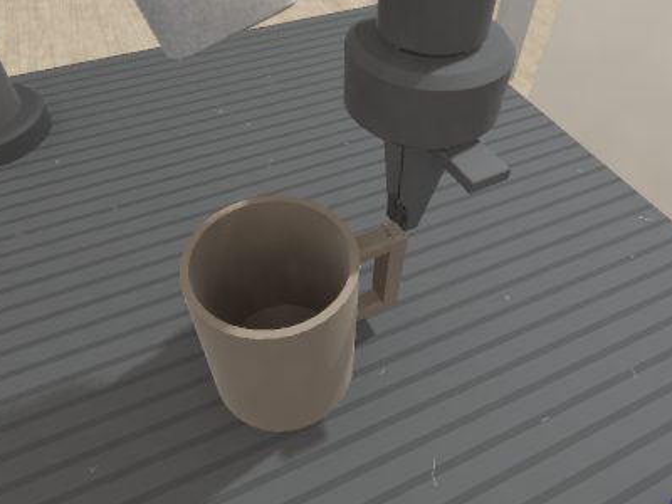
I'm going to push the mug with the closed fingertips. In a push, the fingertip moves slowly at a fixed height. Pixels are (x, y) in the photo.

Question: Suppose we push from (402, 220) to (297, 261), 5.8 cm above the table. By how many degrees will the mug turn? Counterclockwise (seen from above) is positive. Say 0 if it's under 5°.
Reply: 7
